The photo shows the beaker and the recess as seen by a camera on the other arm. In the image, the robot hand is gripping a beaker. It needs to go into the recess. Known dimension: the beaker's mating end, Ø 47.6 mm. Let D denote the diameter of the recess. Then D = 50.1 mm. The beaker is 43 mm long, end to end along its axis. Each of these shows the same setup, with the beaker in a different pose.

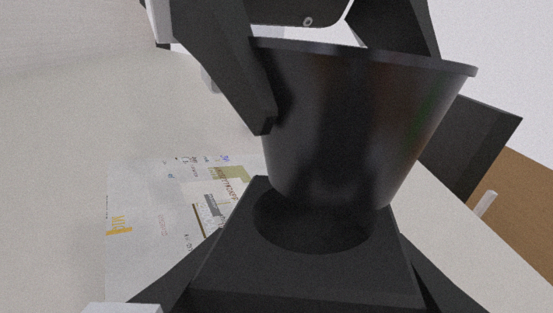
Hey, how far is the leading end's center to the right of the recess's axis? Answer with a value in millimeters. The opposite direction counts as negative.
5.7
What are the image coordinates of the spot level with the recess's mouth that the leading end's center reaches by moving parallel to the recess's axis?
(328, 207)

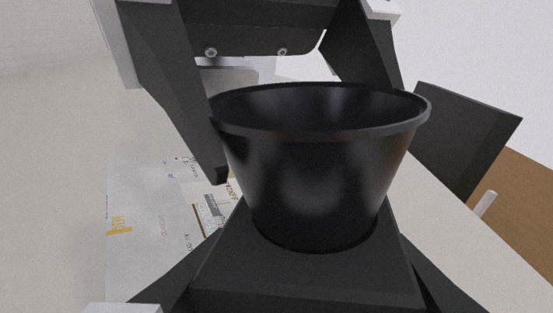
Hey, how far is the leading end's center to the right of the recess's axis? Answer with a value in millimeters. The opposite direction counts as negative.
-0.4
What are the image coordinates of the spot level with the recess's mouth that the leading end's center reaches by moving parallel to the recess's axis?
(313, 208)

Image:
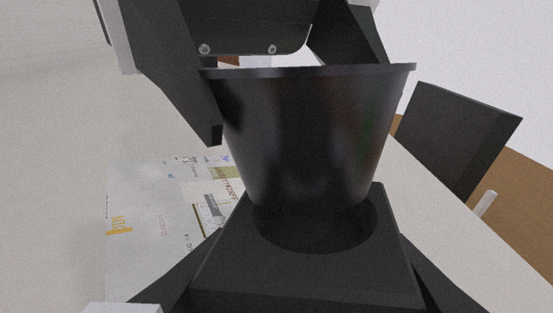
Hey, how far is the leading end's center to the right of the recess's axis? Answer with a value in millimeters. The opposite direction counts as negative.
-2.9
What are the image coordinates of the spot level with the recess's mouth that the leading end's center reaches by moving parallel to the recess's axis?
(307, 203)
